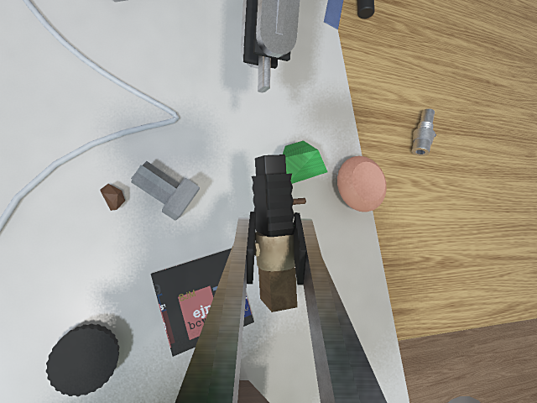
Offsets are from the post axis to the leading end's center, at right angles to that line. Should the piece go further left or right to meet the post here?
left

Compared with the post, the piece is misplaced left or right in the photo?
Right

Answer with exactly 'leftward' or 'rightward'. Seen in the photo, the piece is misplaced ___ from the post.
rightward

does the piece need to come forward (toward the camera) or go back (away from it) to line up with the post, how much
back, 2 mm

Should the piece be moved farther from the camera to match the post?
Yes

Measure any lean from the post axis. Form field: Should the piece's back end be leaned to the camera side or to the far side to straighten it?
The back end should be leaned 4° to the camera side.

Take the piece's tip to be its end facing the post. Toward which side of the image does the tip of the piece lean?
Left

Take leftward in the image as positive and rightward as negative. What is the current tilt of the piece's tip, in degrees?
5°
